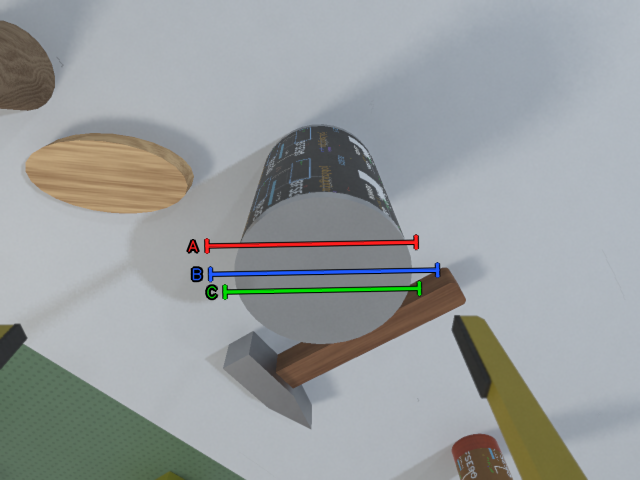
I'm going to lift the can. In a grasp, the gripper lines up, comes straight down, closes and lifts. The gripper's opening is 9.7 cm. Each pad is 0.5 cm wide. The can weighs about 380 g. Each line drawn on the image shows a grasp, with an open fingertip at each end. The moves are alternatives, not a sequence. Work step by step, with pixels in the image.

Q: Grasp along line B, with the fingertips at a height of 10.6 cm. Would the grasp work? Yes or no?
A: Open fingertips: (210, 274) and (437, 270)
Way in: clear.
The fingers overlap it by 0.4 cm from their tips.
Width at the pads: 7.3 cm
Once gripped, the pads press on it head-on.
Weight: about 380 g
Center of mass: (321, 219), 0.2 cm horizontally from the middle of where it's gripped
The pads can hold that.
Answer: Yes

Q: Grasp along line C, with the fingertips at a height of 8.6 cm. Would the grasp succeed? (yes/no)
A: Open fingertips: (225, 292) and (419, 288)
Way in: clear.
The fingers overlap it by 2.4 cm from their tips.
They meet a corner or a slope.
That's too steep for friction to hold.
Answer: no
